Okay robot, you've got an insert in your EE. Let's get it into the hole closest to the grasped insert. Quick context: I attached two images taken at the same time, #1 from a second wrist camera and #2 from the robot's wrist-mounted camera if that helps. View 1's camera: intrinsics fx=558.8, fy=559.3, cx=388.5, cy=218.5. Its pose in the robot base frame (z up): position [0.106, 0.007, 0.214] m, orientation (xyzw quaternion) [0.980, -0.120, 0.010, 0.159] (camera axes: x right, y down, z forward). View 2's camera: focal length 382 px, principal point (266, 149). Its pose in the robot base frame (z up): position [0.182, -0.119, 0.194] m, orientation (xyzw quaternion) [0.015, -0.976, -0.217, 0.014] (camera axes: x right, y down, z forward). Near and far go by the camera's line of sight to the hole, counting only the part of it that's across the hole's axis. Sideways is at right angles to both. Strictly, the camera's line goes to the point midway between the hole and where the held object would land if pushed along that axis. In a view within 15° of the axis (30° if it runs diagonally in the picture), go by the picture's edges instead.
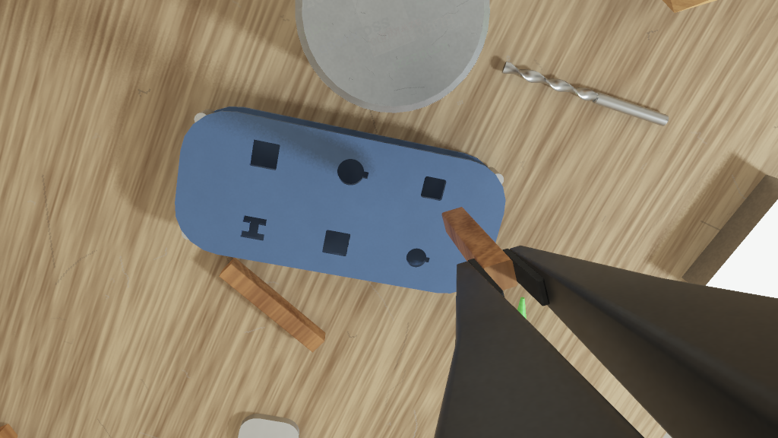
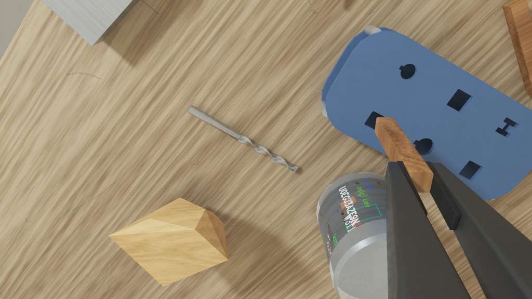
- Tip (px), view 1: (454, 220)
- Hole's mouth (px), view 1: (433, 188)
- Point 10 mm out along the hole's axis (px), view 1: (437, 195)
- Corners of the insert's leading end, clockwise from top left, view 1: (441, 212), (462, 206), (467, 227), (446, 233)
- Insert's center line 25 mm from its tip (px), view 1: (474, 244)
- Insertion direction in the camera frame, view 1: [-0.06, -0.31, 0.95]
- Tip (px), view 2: (384, 125)
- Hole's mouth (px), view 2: (375, 121)
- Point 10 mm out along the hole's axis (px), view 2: (380, 128)
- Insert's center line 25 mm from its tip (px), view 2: (399, 149)
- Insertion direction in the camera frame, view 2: [-0.02, -0.42, 0.91]
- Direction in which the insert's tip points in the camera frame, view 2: [0.04, -0.43, 0.90]
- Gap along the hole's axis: 21 mm
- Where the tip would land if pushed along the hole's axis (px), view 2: (370, 109)
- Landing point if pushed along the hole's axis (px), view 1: (444, 202)
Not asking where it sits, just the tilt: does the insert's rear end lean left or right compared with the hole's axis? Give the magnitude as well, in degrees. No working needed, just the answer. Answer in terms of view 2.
4 deg left
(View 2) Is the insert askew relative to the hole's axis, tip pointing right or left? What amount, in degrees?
4 deg right
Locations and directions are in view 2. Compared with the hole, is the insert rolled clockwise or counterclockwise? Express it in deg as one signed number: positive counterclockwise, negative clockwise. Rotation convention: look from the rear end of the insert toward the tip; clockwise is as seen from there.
28
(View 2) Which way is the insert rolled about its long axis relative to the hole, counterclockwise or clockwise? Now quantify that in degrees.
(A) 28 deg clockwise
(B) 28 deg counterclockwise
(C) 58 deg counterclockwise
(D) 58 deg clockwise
B
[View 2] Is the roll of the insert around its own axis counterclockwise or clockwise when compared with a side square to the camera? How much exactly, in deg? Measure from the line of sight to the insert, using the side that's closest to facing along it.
36 deg clockwise
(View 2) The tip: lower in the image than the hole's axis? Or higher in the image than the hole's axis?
Higher
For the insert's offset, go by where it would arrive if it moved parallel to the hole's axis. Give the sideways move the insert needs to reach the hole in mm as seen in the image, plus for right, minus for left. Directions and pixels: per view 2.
+3 mm
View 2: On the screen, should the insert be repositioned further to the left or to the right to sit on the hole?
It should be repositioned further to the right.
